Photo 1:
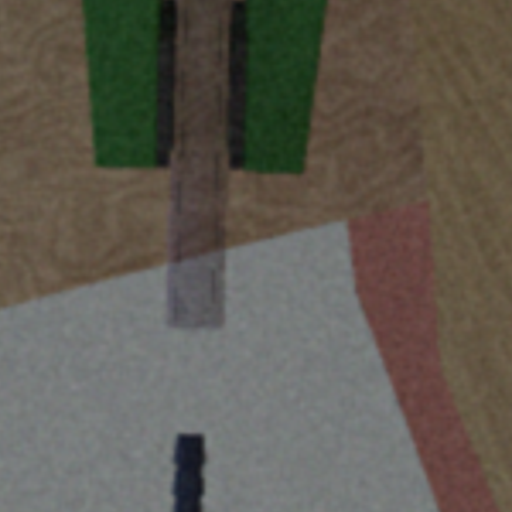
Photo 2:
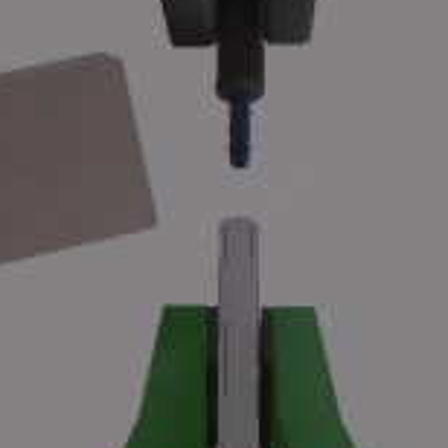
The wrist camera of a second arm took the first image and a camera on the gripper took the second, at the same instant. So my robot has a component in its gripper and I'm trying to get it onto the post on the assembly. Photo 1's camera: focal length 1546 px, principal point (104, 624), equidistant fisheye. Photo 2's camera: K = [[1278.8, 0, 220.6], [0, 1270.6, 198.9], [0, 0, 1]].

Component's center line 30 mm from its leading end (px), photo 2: (238, 392)
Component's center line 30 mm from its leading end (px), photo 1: (201, 81)
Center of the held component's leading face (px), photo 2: (239, 224)
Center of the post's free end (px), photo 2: (239, 164)
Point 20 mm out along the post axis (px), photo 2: (238, 266)
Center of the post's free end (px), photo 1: (190, 434)

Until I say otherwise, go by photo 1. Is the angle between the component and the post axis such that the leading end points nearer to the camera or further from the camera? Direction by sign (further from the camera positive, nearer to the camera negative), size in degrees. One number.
0.0
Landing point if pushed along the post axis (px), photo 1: (190, 433)
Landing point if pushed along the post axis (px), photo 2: (239, 161)
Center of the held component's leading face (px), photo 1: (194, 326)
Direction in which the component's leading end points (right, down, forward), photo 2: [0.01, -0.87, 0.48]
